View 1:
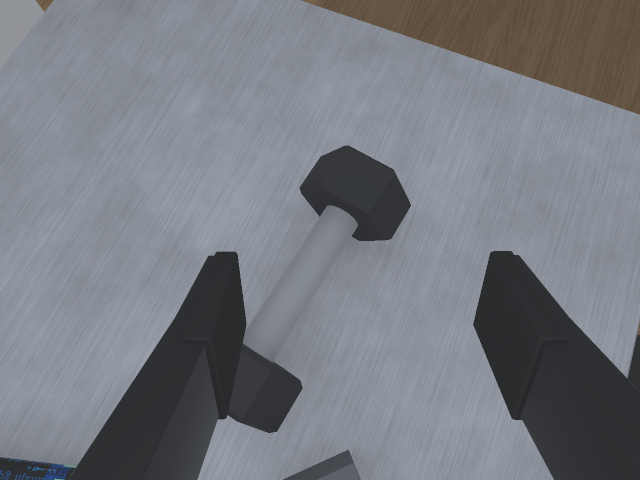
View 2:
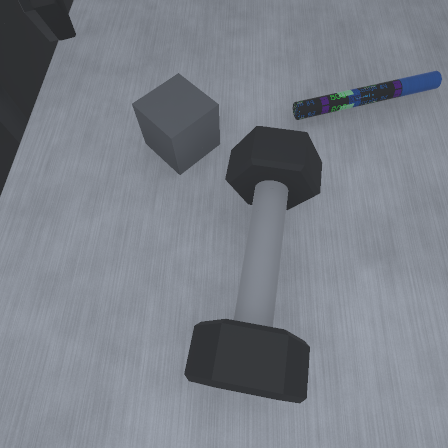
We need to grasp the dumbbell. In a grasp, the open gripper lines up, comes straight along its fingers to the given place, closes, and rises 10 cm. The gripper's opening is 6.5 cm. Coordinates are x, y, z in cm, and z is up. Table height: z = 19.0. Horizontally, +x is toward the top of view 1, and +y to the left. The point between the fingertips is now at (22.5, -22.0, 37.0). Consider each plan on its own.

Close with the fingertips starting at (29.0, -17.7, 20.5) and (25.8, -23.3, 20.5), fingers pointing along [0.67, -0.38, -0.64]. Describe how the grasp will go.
It's held firmly, and lifts cleanly.

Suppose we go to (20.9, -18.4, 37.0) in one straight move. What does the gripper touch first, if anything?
Nothing

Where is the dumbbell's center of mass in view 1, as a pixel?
(300, 280)
